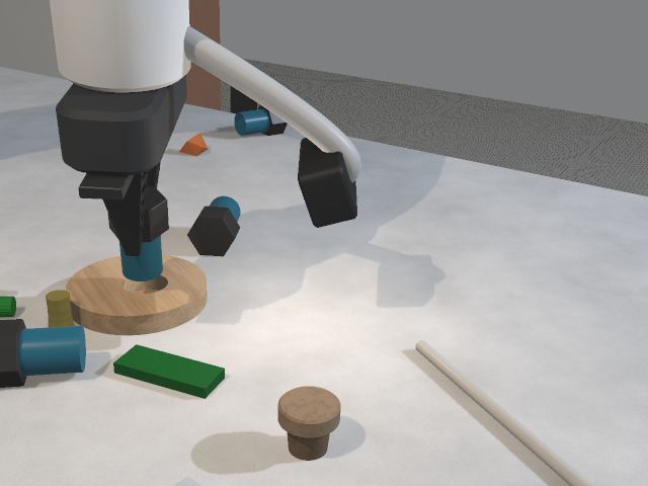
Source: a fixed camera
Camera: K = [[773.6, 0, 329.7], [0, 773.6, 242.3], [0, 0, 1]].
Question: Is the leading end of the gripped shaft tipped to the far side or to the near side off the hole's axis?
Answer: Far side
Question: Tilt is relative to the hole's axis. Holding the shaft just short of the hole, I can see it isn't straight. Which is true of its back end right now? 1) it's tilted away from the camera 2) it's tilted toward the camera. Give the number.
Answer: 2
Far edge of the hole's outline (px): [144, 273]
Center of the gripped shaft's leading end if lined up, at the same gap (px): [144, 267]
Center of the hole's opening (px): [145, 283]
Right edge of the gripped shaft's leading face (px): [162, 268]
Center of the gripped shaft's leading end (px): [142, 270]
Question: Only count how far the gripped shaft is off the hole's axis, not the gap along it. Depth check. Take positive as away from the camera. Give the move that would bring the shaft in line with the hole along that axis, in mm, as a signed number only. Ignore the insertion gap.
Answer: +4.1
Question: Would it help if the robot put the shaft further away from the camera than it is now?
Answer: Yes
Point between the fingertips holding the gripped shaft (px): [139, 237]
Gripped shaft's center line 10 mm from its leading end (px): [141, 255]
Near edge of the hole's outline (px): [146, 293]
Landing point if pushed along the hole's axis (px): [143, 286]
